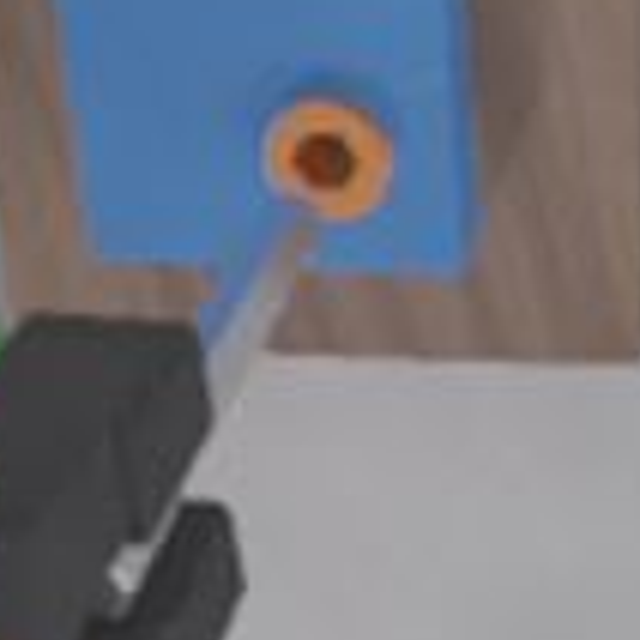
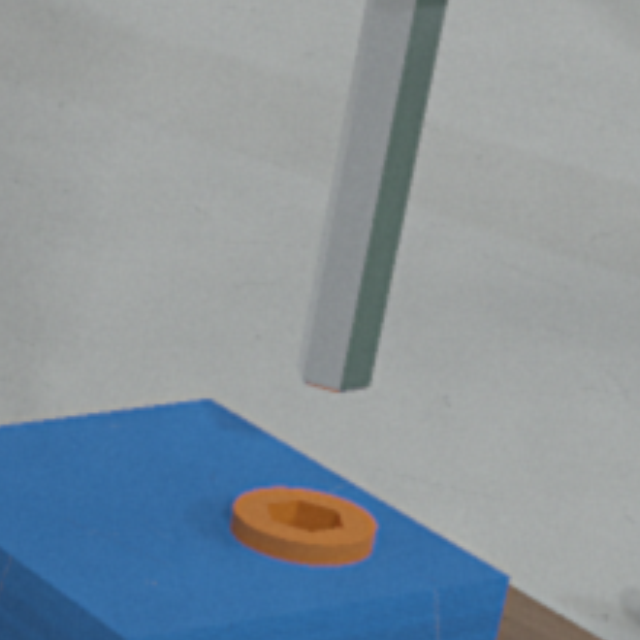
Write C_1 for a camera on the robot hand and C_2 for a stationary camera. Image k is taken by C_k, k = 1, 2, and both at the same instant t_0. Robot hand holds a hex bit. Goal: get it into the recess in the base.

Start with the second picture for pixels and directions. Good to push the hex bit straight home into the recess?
Yes. It's lined up and straight, so push it straight in.
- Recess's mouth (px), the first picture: (324, 161)
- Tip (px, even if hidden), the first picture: (293, 218)
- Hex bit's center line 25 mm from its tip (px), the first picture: (217, 349)
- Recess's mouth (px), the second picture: (304, 515)
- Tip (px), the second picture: (332, 380)
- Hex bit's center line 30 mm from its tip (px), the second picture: (394, 62)
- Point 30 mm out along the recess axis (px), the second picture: (363, 210)
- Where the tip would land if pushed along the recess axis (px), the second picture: (306, 515)
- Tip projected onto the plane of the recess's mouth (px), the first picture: (326, 161)
